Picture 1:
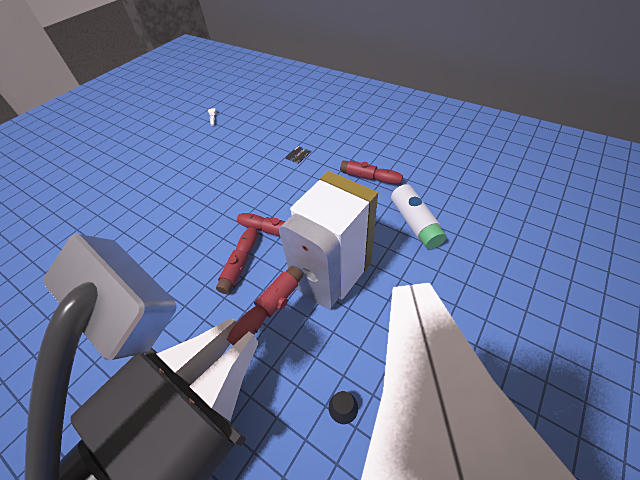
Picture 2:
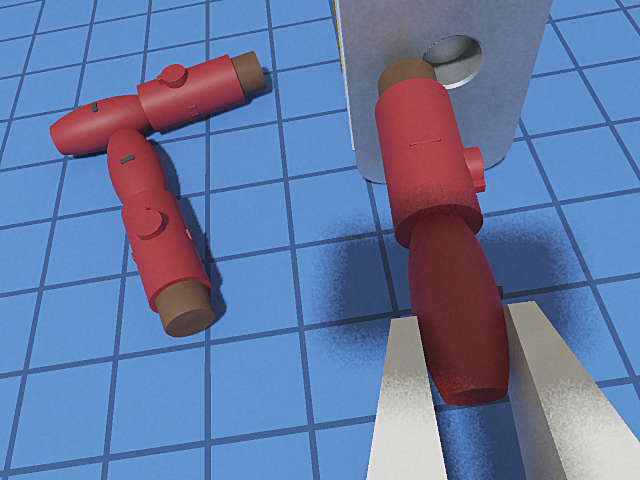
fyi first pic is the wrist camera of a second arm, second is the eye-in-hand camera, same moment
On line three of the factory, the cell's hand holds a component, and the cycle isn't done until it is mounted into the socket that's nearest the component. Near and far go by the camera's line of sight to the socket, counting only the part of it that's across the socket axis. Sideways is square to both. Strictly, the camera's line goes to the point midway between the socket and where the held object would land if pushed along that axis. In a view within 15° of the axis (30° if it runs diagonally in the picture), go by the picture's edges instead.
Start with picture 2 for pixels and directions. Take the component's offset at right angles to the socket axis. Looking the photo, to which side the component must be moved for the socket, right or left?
Right
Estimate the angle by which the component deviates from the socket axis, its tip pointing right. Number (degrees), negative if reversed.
0
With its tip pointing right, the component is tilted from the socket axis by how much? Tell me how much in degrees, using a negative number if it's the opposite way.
0
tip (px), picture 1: [297, 271]
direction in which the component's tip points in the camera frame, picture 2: [-0.06, -0.85, 0.52]
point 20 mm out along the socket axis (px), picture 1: [295, 291]
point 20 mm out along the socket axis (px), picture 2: [468, 119]
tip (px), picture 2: [406, 80]
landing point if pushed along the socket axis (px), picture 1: [298, 269]
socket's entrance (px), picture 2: [451, 63]
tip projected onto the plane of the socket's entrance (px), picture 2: [404, 73]
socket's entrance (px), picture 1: [309, 275]
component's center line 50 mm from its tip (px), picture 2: [442, 245]
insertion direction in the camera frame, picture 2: [-0.06, -0.85, 0.52]
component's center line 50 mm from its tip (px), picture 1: [259, 313]
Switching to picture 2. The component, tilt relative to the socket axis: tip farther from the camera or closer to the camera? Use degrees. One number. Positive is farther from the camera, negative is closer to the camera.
0
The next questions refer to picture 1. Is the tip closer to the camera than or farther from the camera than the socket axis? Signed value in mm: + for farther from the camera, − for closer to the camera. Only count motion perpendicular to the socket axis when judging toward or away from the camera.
+6.2
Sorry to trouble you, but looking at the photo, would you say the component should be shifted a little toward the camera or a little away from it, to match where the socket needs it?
toward
